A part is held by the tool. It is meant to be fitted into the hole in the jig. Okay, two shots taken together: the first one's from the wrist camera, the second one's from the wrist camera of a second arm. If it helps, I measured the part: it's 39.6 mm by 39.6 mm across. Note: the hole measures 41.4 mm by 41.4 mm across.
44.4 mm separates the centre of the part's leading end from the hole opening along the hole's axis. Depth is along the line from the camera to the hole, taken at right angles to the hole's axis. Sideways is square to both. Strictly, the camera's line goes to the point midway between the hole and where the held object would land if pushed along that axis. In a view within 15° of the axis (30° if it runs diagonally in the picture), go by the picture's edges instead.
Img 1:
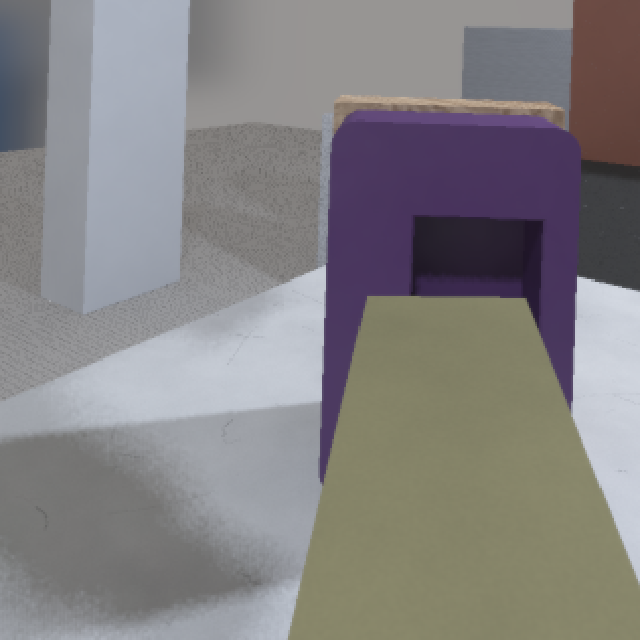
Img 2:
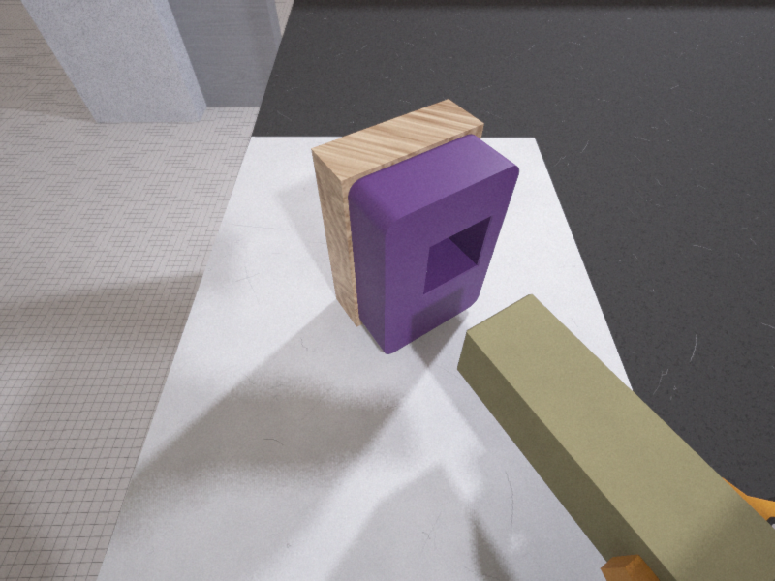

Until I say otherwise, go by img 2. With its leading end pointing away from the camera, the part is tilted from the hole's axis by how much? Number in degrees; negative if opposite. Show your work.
If it were straight, the part would be seen about 74° from end-on
It's seen about 73° from end-on
Its tail end leans 74 - 73 = 1° closer to the camera, so its leading end points farther from the camera
=> 1
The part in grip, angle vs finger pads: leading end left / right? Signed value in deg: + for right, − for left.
0
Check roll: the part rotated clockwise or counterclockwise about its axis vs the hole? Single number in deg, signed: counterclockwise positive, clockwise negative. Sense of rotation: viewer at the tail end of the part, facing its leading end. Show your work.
Across its leading end, its midline runs from (461, 349) to (518, 315)
Matched to the hole, that would run from (461, 348) to (518, 315)
So it's rolled about 2° counterclockwise
=> 2
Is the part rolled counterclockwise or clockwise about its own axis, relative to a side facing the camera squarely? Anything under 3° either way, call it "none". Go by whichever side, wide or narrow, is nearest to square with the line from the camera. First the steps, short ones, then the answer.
Across its leading end, its midline runs from (461, 349) to (518, 315)
Square to the camera, that would run from (463, 355) to (519, 307)
So it's rolled about 28° clockwise
=> Clockwise
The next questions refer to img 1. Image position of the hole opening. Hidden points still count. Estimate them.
(476, 283)
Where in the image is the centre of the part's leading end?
(445, 373)
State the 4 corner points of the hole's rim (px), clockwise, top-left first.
(414, 217), (543, 221), (538, 350), (409, 346)
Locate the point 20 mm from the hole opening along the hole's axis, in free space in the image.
(484, 309)
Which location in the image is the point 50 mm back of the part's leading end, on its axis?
(454, 514)
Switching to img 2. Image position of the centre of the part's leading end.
(491, 331)
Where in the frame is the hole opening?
(456, 257)
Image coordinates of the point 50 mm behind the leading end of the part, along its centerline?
(564, 414)
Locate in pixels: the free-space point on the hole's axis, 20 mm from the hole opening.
(480, 281)
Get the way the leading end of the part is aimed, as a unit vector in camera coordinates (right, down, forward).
[-0.52, -0.68, 0.51]
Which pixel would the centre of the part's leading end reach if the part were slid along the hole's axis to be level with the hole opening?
(437, 274)
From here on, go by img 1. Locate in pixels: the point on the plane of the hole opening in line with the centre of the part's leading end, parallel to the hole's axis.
(435, 302)
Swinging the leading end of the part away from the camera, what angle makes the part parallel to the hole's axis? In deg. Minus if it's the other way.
-1
